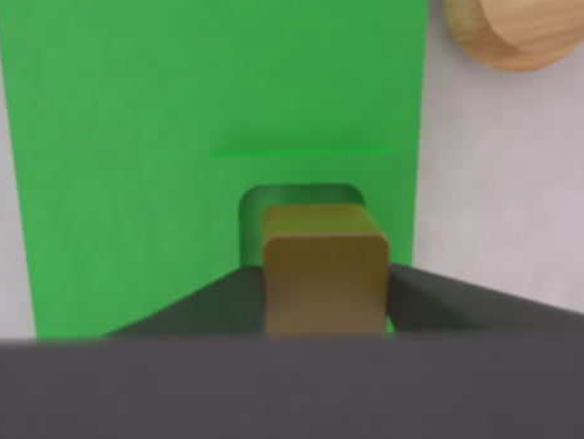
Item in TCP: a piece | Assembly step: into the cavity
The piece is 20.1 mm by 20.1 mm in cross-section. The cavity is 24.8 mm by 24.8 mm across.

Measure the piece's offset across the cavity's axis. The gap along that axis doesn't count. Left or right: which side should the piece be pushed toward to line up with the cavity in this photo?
left
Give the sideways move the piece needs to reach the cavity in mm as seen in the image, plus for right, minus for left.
-1.6 mm
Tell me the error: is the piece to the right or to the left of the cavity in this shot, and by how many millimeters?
To the right, 1.6 millimeters
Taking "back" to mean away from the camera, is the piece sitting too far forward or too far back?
too far back
